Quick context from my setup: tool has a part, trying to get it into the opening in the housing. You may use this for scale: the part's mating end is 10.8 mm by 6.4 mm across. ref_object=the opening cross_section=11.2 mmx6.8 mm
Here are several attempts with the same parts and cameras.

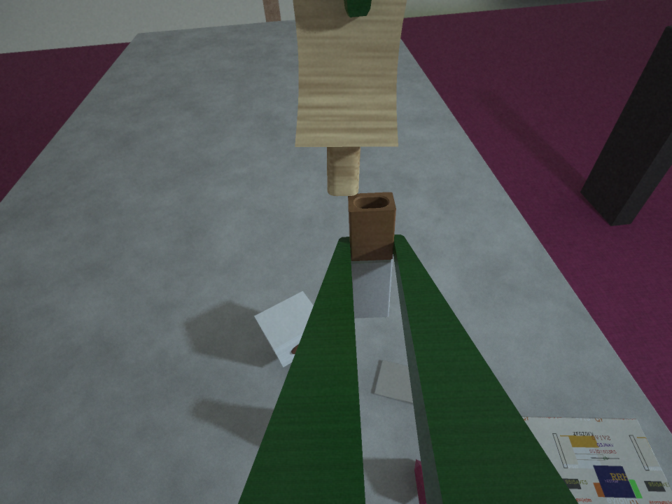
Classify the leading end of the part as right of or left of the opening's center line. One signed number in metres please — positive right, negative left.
-0.0096
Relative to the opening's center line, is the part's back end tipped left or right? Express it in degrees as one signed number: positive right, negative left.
3

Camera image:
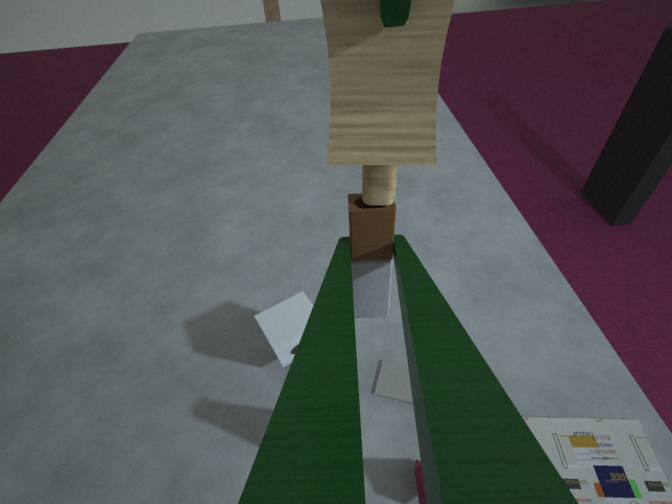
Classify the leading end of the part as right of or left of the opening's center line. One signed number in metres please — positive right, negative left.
0.0023
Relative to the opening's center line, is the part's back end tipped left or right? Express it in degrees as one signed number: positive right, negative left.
0

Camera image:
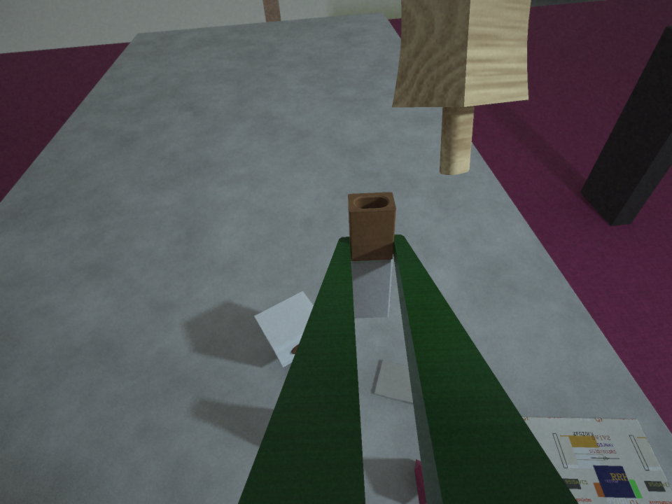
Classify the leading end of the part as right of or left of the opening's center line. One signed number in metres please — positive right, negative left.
0.0258
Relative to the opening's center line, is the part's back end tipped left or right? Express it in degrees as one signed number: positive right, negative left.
-4

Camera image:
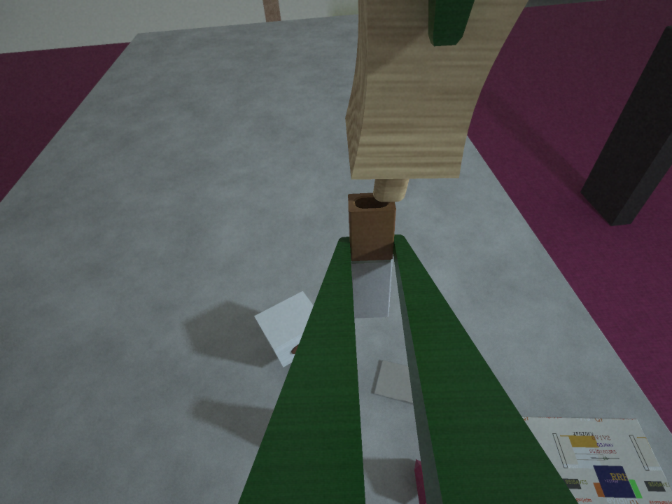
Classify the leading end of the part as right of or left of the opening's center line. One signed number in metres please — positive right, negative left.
0.0057
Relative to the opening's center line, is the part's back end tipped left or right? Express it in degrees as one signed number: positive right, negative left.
6

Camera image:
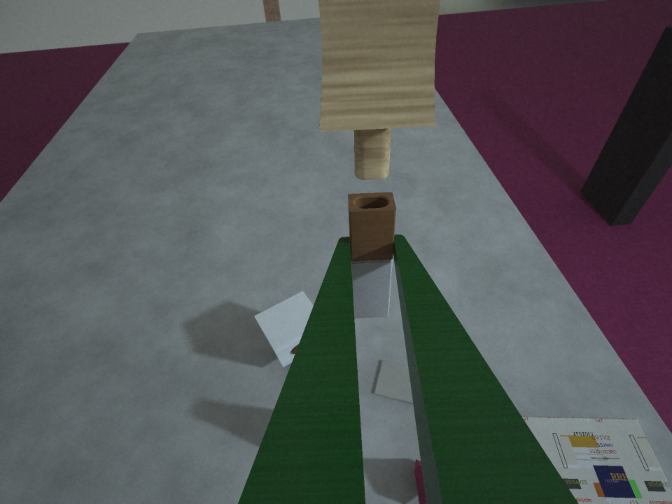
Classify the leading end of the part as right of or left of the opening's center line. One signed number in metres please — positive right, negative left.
0.0000
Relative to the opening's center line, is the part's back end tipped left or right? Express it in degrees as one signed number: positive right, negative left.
0

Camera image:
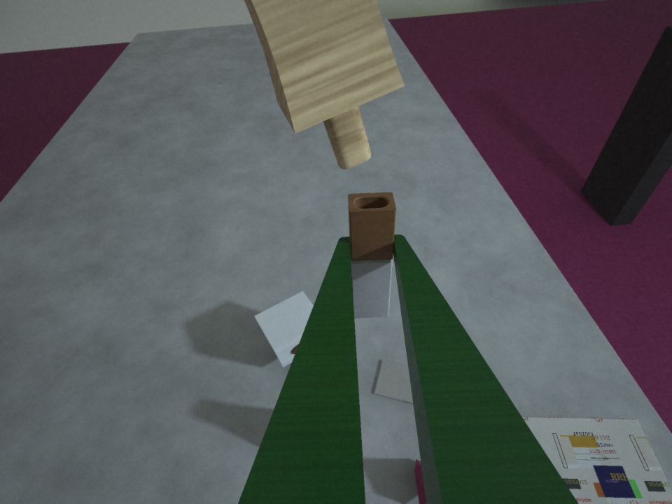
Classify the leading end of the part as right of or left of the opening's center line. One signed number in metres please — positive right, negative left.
-0.0052
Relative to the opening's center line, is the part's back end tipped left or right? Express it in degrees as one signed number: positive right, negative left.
-14

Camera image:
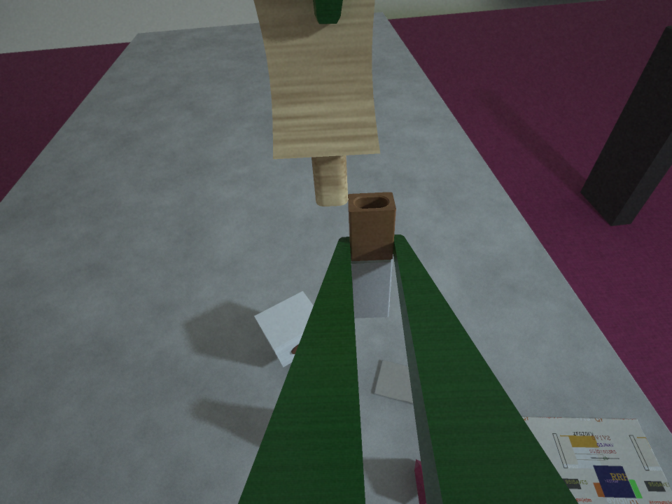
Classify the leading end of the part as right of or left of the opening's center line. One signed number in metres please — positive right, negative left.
-0.0131
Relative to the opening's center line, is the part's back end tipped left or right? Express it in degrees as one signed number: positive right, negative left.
-1

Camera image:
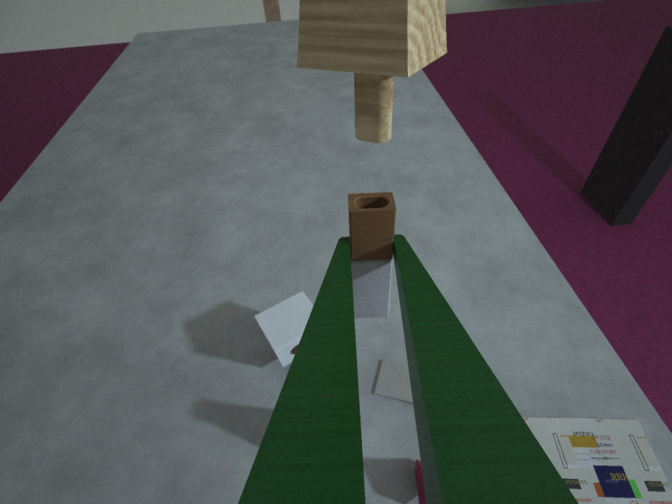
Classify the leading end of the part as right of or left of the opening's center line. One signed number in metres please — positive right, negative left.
0.0002
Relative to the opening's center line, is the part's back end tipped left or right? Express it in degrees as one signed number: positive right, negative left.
0
